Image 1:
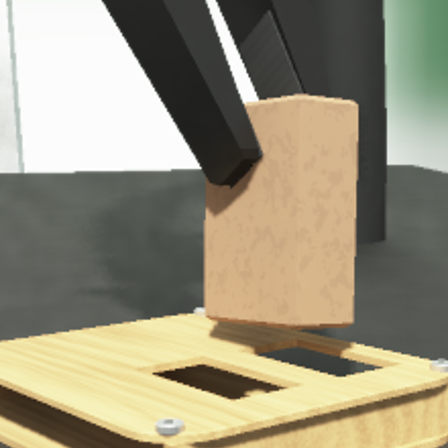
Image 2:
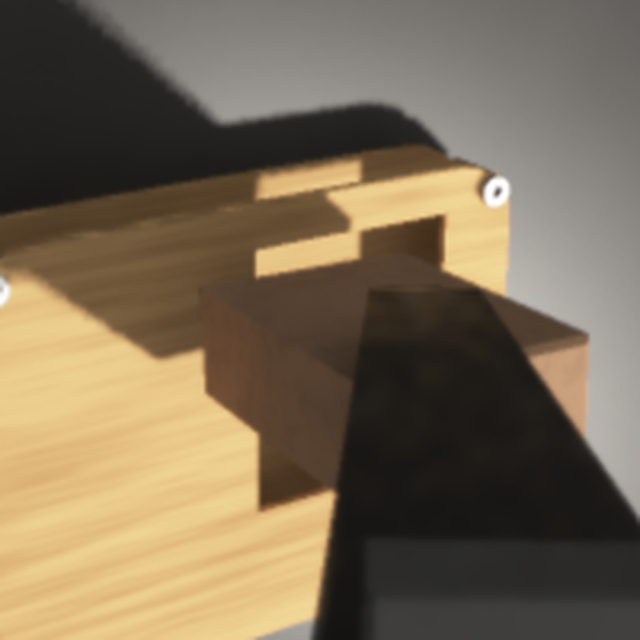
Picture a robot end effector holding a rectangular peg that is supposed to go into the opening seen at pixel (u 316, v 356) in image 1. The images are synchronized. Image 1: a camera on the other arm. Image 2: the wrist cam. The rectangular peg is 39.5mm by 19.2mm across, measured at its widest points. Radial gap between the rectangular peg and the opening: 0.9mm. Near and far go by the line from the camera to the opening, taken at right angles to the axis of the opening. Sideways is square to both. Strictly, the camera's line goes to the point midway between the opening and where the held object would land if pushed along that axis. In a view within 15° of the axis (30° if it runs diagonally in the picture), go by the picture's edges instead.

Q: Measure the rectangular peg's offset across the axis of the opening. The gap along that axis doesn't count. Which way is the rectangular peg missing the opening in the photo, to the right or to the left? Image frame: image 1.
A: It's missing it to the left.
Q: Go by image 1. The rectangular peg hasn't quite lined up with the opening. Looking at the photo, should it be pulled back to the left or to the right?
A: It should be pulled back to the right.
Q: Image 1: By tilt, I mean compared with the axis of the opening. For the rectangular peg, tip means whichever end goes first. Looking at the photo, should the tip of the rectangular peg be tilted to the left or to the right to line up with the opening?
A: To the right.
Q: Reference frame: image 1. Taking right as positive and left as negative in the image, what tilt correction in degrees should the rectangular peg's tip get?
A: 1.5°
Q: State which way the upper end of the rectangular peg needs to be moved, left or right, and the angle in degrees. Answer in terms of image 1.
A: Left, 1.5 degrees
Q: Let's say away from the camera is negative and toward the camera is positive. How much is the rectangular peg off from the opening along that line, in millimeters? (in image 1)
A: -10.9 mm
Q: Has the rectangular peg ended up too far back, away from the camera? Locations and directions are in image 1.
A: Yes
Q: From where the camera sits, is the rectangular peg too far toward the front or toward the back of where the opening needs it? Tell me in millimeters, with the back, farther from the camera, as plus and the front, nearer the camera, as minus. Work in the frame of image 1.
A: +10.9 mm
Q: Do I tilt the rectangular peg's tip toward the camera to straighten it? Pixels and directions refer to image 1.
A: No.
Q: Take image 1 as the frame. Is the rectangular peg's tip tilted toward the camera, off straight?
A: Yes.
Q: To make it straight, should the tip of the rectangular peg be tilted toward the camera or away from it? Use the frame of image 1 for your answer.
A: The tip should be tilted 6.8° away from the camera.
